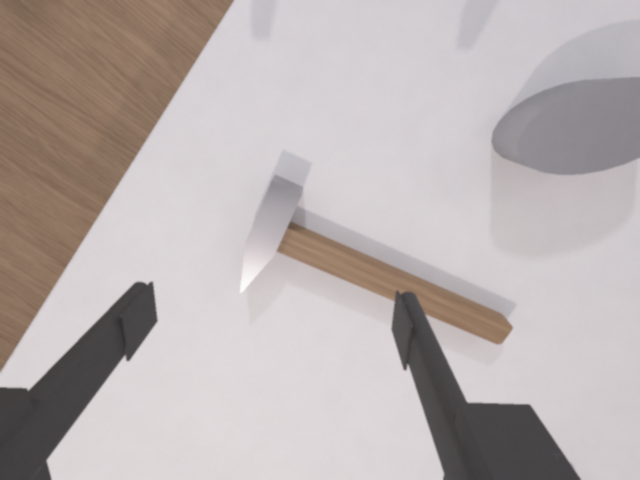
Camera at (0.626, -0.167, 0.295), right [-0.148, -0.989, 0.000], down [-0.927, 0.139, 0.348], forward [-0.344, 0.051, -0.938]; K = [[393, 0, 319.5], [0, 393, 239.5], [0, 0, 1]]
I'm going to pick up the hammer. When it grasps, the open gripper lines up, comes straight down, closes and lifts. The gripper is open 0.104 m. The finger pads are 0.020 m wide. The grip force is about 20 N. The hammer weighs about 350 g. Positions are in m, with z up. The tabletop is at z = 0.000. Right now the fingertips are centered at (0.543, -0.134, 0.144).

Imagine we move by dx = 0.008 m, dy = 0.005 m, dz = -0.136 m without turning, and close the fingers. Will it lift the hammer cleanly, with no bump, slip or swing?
Yes

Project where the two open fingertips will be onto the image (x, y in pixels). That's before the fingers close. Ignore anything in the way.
(216, 204) and (354, 209)

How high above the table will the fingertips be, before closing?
0.008 m

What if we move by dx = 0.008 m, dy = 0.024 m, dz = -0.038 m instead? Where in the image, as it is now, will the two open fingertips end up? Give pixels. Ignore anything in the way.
(135, 259) and (333, 266)

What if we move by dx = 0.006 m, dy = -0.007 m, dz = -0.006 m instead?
(172, 280) and (404, 289)

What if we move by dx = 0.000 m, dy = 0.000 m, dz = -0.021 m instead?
(172, 280) and (385, 288)

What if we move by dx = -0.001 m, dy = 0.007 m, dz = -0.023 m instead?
(161, 281) and (372, 289)

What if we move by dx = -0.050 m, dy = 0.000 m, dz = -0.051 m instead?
(213, 331) and (385, 337)

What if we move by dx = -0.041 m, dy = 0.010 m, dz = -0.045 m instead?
(190, 326) and (368, 333)

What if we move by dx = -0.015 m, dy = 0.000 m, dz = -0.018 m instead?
(178, 309) and (389, 317)
